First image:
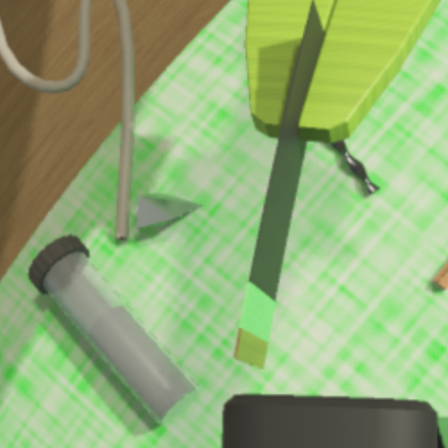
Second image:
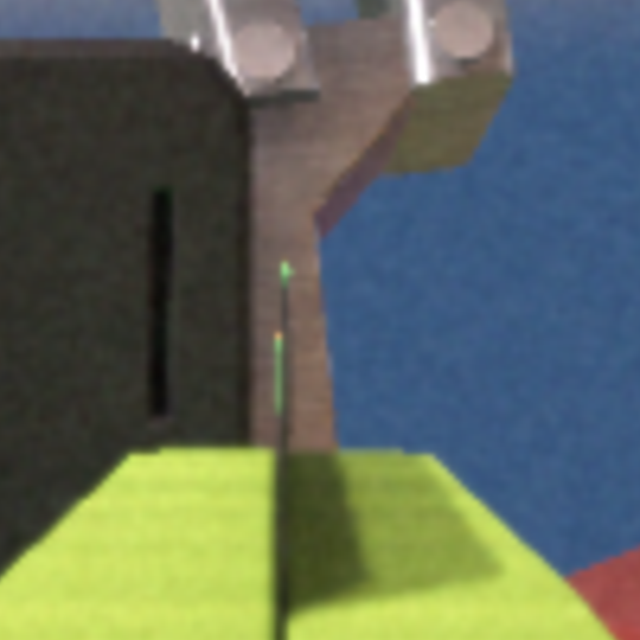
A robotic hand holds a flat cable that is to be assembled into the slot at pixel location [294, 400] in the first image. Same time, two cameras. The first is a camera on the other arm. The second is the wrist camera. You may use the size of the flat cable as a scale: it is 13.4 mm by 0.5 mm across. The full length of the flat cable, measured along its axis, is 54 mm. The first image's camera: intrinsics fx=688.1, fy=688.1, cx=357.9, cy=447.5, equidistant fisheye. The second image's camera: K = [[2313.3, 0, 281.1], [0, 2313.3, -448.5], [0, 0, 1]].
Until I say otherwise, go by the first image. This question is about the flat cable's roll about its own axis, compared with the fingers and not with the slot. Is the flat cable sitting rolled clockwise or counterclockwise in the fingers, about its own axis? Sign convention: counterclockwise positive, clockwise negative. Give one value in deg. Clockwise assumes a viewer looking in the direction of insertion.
-1

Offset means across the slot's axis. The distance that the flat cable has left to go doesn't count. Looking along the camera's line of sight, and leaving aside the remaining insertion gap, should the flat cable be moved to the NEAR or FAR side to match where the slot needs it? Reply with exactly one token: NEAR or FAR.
NEAR

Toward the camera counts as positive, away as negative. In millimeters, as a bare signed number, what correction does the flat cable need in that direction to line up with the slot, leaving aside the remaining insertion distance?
5.1

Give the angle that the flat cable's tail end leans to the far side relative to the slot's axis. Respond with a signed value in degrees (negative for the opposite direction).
-1

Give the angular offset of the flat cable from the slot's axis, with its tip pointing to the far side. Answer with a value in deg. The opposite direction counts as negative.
1

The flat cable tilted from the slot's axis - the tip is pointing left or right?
Left

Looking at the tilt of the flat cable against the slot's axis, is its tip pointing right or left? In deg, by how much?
Left, 7 degrees

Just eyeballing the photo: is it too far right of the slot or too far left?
It's too far left.

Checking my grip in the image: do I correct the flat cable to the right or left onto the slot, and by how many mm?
Right, 6.2 mm
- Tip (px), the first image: [249, 364]
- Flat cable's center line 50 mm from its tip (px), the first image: [316, 43]
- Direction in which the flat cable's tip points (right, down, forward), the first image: [-0.17, 0.98, 0.03]
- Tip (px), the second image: [282, 369]
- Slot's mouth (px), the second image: [162, 303]
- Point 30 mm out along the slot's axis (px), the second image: [208, 360]
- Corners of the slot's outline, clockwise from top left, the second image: [153, 190], [172, 190], [170, 418], [151, 419]
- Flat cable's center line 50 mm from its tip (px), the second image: [283, 531]
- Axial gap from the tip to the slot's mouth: 0.0049 m
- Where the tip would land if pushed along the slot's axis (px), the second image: [272, 359]
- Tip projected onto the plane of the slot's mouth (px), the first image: [247, 400]
